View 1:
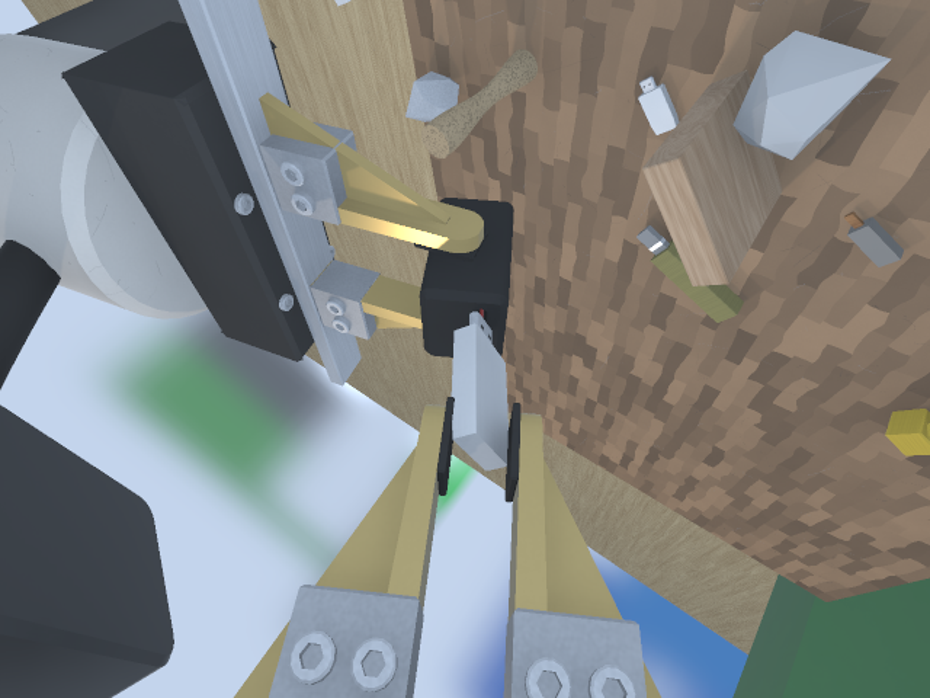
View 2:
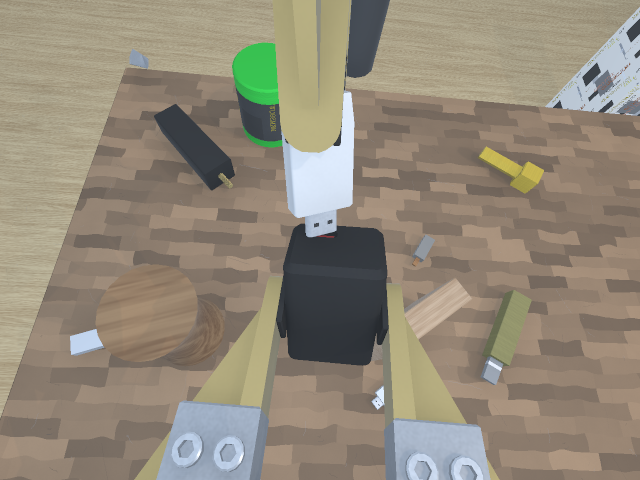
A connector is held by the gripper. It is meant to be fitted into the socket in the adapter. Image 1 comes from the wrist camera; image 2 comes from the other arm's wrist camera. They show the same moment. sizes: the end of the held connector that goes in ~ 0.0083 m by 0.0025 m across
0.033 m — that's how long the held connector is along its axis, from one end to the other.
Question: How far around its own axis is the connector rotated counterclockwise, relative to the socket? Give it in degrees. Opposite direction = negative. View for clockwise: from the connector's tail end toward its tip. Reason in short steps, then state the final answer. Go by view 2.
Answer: Across its tip, its midline runs from x=306, y=236 to x=335, y=229
Matched to the socket, that would run from x=305, y=232 to x=337, y=233
So it's rolled about 29° counterclockwise
So: 29
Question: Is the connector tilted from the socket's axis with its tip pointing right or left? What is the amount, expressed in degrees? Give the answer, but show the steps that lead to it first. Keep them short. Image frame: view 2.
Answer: Tip at x=321, y=232
20 mm back along its center line: x=319, y=155
If it were straight, that would be at x=323, y=158
The difference has a component of 4.7 px left
At about 4.54 px/mm, that's 4.7 / 4.54 = 1.0 mm
Its tail end leans asin(1.0 / 20) = 3° that way, so its tip points right
So: right, 3°
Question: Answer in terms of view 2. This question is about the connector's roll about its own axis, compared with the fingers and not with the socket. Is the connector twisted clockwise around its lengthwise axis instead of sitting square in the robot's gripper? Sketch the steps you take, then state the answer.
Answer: Across its tip, its midline runs from x=306, y=236 to x=335, y=229
Square in the fingers, that would run from x=305, y=232 to x=337, y=233
So it's rolled about 29° counterclockwise
So: no
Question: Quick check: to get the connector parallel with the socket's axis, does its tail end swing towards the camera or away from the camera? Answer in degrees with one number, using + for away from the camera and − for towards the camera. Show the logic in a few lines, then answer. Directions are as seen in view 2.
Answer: If it were straight, the connector would be seen about 55° from end-on
It's seen about 60° from end-on
Its tail end leans 60 - 55 = 5° away from the camera, so its tip points towards the camera
So: -5
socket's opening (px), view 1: x=480, y=322
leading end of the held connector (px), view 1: x=480, y=323
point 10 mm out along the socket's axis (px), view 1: x=477, y=357
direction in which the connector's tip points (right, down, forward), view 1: [0.02, -0.76, 0.65]
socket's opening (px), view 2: x=321, y=233
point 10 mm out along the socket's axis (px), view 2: x=322, y=199
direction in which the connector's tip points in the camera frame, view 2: [0.03, 0.85, 0.53]
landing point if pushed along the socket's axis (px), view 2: x=321, y=233
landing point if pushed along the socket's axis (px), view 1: x=480, y=322
